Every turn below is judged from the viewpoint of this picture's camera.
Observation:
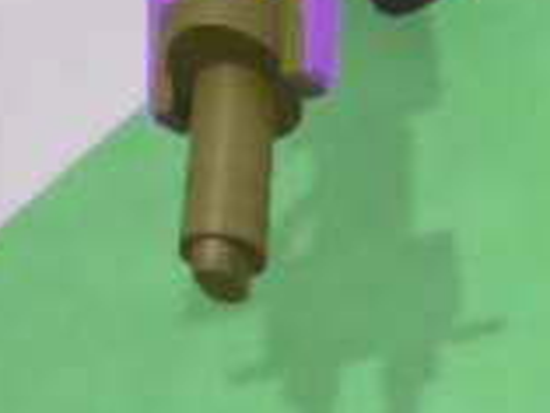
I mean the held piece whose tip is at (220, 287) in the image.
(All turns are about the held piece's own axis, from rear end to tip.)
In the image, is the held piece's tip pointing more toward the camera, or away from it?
toward
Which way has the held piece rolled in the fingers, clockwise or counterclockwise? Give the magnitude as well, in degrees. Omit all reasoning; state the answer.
clockwise, 14 degrees
